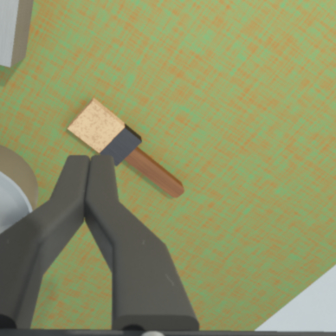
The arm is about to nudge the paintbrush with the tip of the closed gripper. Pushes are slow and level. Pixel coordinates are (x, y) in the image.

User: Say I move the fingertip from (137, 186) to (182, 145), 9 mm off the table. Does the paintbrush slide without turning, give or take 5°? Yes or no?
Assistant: No
